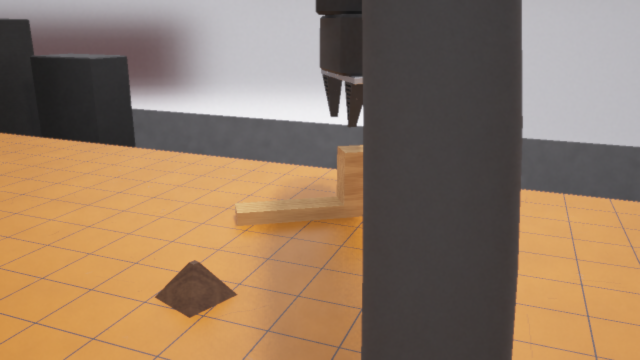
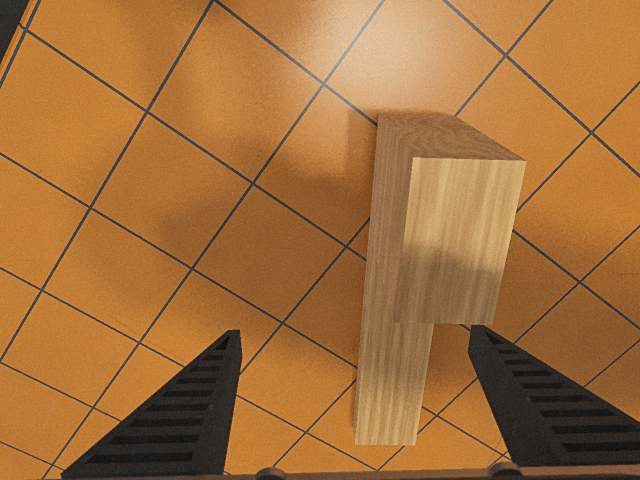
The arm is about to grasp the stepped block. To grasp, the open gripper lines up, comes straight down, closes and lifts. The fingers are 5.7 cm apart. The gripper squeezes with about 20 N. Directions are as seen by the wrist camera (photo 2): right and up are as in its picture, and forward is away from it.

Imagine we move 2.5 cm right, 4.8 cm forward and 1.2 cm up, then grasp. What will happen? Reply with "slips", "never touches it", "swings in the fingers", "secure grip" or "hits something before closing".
secure grip
